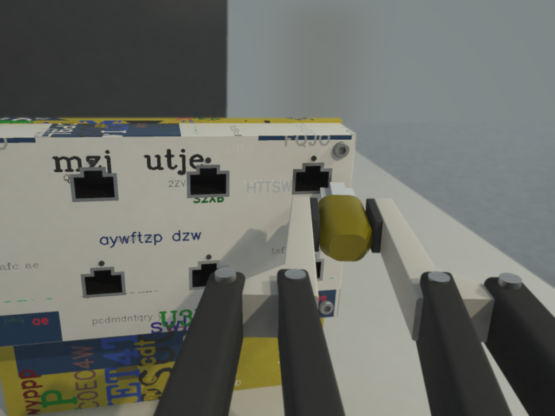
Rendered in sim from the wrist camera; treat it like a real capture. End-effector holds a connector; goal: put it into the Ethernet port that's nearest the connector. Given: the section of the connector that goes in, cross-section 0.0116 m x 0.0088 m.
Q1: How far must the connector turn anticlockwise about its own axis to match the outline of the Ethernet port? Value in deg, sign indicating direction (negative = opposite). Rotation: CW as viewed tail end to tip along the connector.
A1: -2
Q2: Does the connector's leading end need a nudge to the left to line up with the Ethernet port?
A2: yes
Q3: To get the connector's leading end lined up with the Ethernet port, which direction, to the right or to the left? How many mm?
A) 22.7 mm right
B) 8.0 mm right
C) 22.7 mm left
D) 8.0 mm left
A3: D
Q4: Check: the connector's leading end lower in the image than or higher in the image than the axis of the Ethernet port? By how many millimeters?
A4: lower, 5.0 mm
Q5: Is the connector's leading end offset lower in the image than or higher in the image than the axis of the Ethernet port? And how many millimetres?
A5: lower, 5.0 mm
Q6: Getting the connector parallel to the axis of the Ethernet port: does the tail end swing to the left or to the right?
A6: right
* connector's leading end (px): (335,196)
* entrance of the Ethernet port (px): (312,181)
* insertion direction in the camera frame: [-0.22, -0.37, 0.90]
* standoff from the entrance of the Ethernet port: 3.9 mm
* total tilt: 14°
